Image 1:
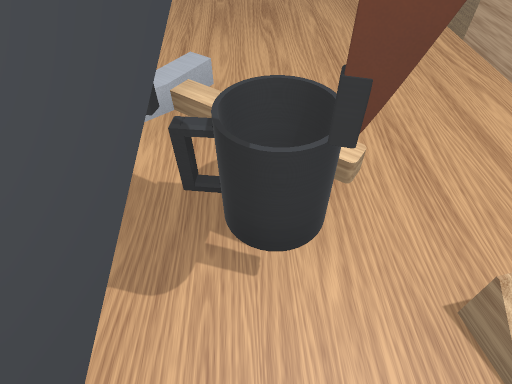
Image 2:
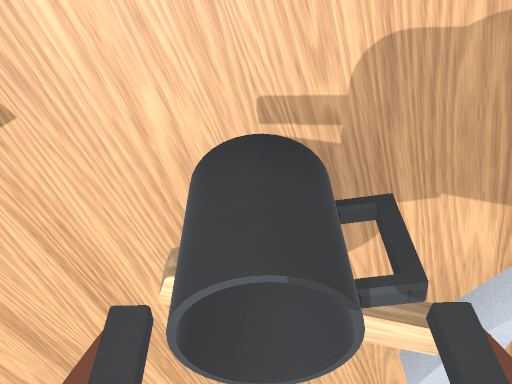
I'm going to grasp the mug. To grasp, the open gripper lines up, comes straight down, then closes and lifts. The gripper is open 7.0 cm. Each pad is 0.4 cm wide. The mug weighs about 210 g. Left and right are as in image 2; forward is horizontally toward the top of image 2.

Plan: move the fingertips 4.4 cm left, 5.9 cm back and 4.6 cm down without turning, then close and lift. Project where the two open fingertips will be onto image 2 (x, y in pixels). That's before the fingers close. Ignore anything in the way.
(86, 303) and (252, 302)

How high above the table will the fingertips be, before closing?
7.0 cm

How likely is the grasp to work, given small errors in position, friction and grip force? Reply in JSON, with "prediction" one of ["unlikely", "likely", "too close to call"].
{"prediction": "likely"}

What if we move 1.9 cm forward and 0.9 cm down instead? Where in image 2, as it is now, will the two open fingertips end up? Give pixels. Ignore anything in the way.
(147, 234) and (435, 232)

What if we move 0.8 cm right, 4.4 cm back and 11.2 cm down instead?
(217, 178) and (351, 177)

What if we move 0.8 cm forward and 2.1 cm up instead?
(129, 377) and (470, 372)

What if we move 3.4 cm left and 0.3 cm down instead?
(20, 305) and (293, 303)

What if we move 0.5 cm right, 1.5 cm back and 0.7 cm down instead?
(183, 322) and (425, 319)

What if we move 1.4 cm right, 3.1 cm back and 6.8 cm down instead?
(223, 219) and (388, 218)
